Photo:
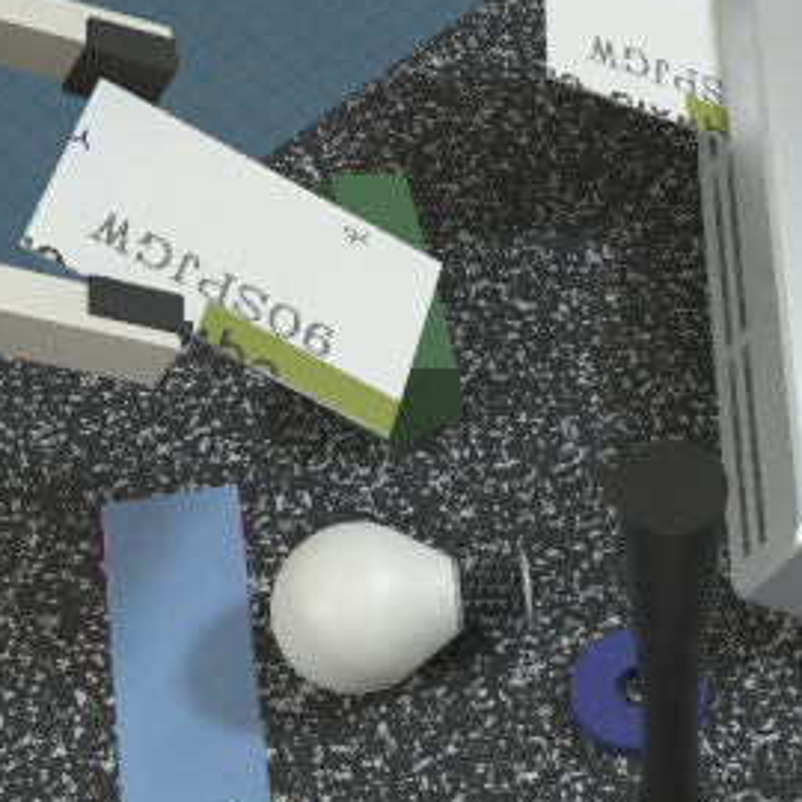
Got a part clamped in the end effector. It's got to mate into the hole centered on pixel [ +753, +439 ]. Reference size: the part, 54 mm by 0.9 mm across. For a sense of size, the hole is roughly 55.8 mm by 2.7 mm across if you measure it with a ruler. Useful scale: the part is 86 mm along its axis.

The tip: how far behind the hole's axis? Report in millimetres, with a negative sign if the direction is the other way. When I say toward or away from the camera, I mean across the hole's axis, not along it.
+0.7
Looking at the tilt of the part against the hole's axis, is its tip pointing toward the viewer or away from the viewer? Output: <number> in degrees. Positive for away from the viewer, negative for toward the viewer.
-9
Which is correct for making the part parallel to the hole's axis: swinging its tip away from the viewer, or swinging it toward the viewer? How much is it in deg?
9° away
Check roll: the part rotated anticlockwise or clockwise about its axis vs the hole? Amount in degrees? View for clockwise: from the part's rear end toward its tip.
1° anticlockwise
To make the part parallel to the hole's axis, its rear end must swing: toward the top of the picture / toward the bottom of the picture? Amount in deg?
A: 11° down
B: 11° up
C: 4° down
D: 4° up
A
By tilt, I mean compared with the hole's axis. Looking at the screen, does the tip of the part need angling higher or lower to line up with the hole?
Higher
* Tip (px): (416, 348)
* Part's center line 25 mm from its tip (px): (315, 294)
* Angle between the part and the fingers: 19°
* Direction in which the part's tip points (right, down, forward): [0.84, 0.48, 0.26]
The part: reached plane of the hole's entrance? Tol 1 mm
No
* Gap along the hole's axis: 85.6 mm
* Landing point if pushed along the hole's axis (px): (749, 449)
